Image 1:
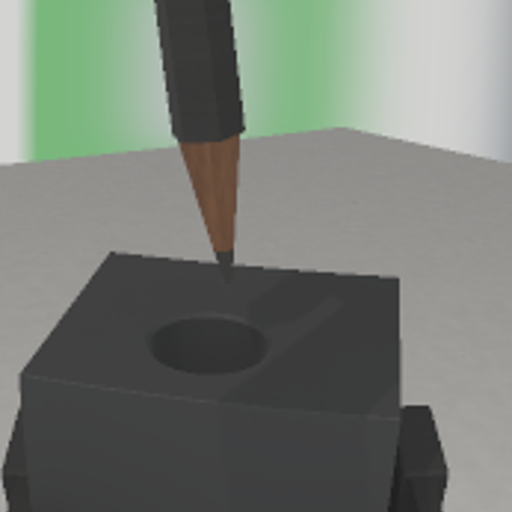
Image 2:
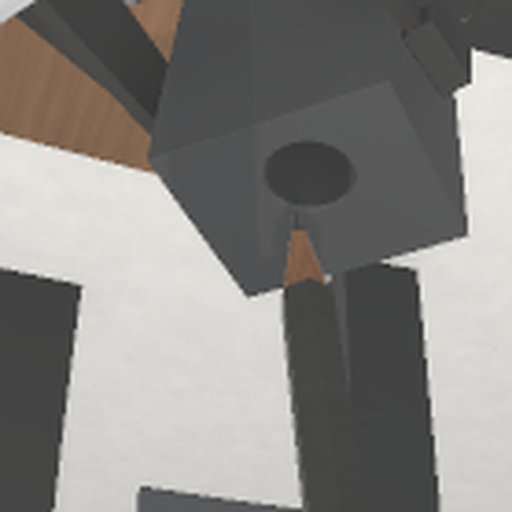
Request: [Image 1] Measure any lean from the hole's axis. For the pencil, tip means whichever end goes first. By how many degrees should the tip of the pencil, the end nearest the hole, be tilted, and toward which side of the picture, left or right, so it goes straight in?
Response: 8° to the left
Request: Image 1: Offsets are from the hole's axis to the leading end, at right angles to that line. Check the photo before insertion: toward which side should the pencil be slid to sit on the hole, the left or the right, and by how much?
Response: The left, 2.4 mm
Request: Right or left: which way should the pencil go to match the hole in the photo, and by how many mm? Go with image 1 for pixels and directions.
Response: Left, 2.4 mm
